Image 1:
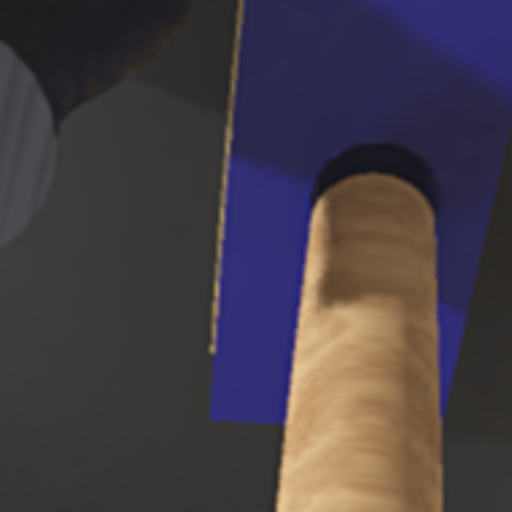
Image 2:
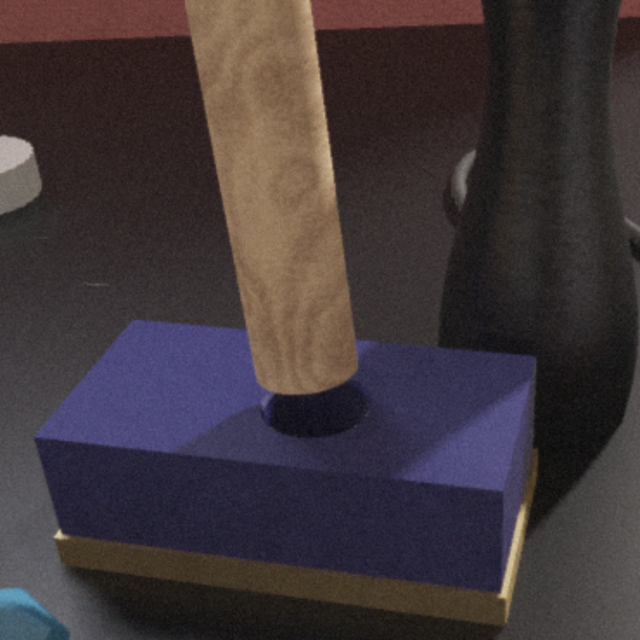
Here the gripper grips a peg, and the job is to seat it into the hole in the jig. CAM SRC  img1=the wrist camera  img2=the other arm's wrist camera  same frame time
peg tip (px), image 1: (373, 226)
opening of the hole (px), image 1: (375, 198)
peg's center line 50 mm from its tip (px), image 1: (363, 425)
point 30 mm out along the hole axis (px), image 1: (385, 287)
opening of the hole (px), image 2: (316, 404)
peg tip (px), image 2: (307, 369)
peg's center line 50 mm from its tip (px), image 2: (265, 113)
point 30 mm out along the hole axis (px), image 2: (302, 269)
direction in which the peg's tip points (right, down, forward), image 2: [0.09, 0.86, 0.51]
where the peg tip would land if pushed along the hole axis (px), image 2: (310, 402)
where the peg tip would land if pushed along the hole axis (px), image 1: (370, 205)
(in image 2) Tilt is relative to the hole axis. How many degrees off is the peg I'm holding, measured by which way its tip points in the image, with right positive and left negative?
3°
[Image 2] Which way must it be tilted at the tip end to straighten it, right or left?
left
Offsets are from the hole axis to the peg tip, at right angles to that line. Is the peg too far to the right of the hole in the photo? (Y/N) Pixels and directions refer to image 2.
N
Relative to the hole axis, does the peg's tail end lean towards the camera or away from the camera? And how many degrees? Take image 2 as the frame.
away, 5°
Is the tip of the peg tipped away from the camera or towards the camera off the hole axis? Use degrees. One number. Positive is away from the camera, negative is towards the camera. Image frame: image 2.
-5
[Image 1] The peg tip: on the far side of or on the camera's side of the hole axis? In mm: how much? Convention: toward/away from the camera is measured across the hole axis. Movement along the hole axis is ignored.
far side, 1 mm
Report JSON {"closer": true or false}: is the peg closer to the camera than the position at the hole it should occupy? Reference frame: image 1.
{"closer": false}
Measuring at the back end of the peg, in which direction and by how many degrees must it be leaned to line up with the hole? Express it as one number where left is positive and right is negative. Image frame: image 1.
-5°
